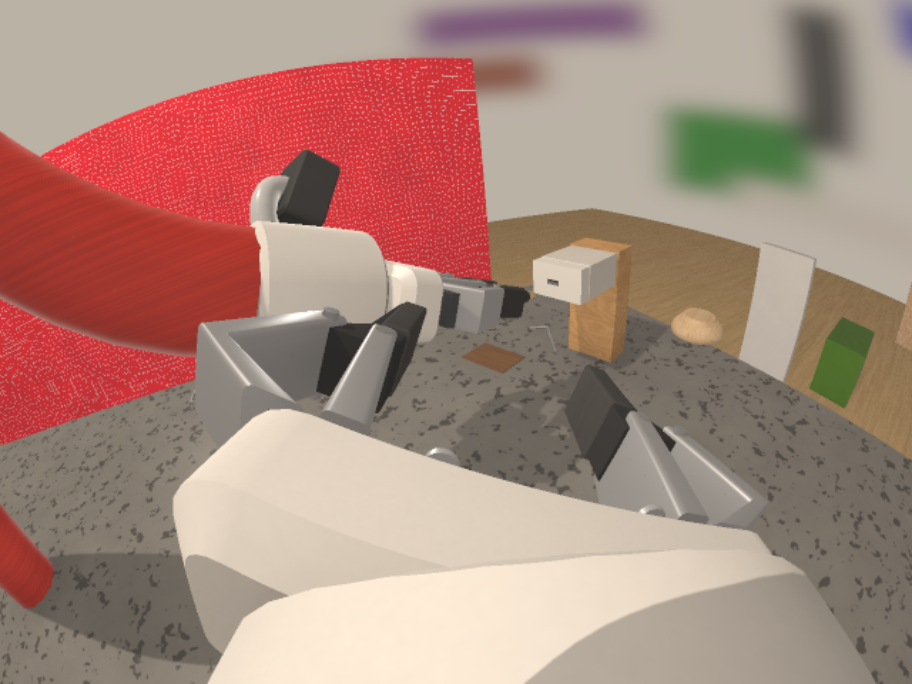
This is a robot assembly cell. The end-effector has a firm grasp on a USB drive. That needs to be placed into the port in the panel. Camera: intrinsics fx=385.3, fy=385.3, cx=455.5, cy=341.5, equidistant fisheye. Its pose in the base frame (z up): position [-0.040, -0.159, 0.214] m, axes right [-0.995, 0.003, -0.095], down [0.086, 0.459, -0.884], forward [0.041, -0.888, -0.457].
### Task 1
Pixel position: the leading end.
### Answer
[528, 293]

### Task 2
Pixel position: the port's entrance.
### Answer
[552, 282]

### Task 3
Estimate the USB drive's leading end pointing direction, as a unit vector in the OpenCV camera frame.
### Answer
[0.66, -0.23, 0.72]

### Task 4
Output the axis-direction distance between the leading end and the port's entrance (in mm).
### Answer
34.2 mm

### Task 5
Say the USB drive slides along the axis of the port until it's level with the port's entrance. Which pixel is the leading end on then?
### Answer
[552, 282]

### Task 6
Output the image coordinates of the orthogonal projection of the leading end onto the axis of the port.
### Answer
[528, 293]

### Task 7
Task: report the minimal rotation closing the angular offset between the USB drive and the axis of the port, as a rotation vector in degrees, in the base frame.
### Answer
[-7, 8, -7]

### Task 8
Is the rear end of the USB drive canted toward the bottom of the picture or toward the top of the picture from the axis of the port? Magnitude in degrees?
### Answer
Unclear from this view: probably between 28.0° up and 11.0° down. A closer look or another angle would help.

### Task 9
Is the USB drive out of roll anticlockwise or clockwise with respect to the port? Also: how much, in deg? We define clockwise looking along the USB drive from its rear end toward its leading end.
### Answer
Hard to tell from this view: somewhere between 24.0° clockwise and 7.0° anticlockwise. I'd look again from closer, or from another side.

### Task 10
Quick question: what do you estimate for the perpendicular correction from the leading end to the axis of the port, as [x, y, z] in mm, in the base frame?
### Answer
[0.0, 0.0, 0.0]

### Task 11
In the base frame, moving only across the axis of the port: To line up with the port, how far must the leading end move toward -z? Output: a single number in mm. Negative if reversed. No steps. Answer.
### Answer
0.0

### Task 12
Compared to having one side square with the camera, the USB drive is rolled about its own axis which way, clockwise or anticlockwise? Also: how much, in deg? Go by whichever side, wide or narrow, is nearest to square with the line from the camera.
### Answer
Hard to tell from this view: somewhere between 37.0° clockwise and 5.0° clockwise. A closer look or another angle would help.

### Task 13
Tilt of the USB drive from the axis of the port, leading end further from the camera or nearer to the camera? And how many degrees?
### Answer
Unclear from this view: probably between 4.0° nearer and 35.0° further. I'd look again from closer, or from another side.

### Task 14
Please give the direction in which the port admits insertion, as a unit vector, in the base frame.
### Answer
[-0.74, -0.67, 0.00]
